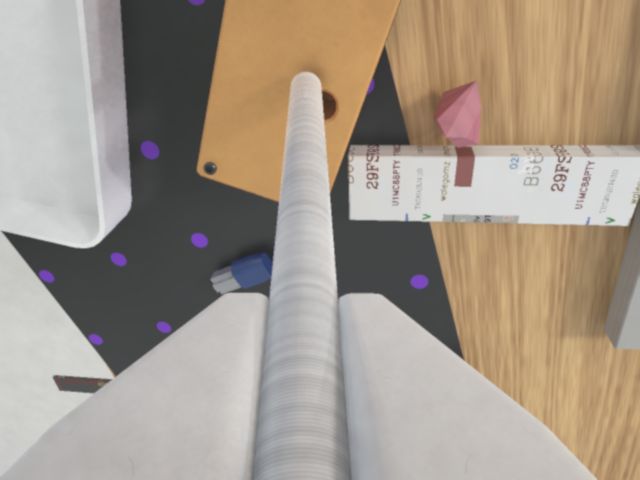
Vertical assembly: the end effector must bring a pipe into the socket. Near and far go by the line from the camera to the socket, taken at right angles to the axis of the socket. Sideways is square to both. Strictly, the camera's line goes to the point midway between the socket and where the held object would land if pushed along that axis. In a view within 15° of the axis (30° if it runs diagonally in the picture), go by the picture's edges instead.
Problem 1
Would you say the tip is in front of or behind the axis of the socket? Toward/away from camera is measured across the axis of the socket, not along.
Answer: In front
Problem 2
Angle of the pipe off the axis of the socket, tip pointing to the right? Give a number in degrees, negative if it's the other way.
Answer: -9
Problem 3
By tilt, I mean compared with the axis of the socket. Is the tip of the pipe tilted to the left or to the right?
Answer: The tip is tilted to the left.
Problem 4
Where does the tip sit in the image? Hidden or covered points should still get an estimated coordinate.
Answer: [306, 87]
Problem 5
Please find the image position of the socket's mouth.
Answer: [321, 106]
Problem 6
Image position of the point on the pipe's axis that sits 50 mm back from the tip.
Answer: [305, 149]
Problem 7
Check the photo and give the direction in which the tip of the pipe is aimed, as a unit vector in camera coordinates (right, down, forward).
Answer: [-0.02, -0.57, 0.82]
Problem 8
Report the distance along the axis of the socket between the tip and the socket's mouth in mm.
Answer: 5.6 mm
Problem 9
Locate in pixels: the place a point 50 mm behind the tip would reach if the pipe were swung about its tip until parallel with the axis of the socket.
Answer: [273, 142]
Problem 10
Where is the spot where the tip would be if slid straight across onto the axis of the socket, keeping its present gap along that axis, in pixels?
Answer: [319, 111]
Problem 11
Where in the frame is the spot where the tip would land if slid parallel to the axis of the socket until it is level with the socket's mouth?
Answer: [308, 83]
